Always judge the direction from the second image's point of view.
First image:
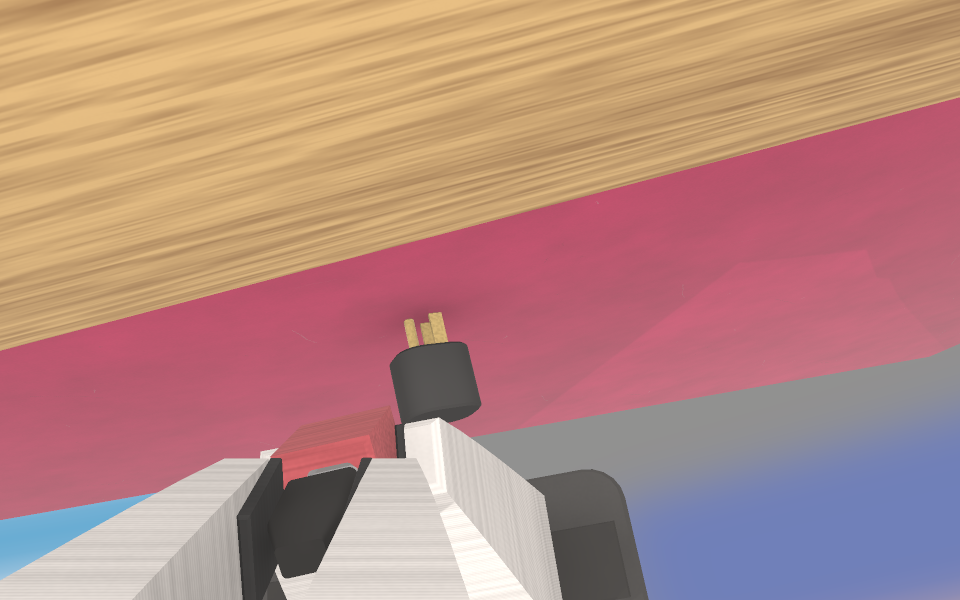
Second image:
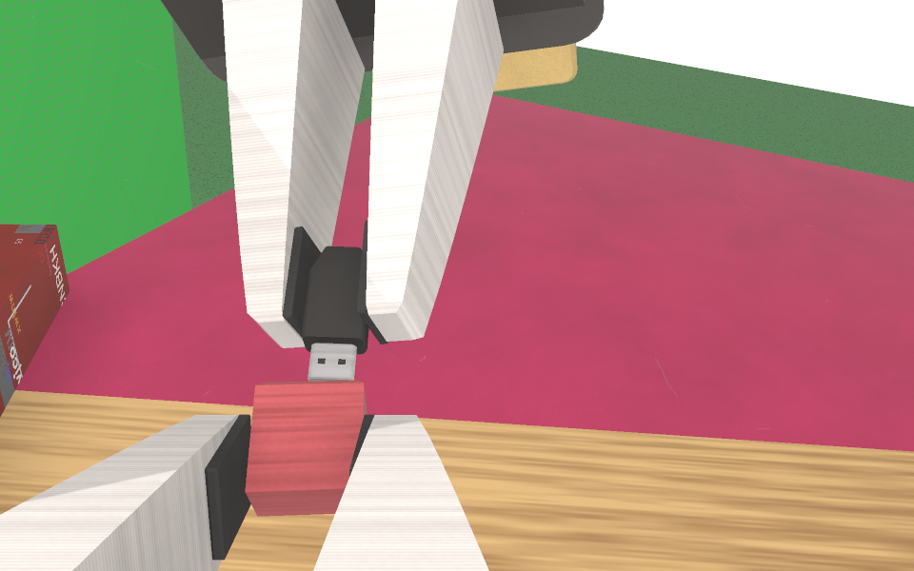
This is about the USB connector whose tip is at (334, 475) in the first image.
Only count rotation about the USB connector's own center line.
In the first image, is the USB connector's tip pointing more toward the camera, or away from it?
Away

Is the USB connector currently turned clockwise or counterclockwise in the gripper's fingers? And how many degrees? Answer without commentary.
14 degrees clockwise

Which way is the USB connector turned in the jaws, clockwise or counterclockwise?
Clockwise
